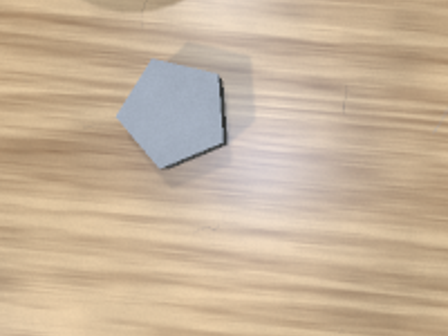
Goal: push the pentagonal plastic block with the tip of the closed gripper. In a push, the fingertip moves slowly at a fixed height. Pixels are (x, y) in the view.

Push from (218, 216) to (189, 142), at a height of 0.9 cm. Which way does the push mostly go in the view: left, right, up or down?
up

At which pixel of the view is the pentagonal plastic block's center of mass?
(177, 114)

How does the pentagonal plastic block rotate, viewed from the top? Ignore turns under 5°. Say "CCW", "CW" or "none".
none
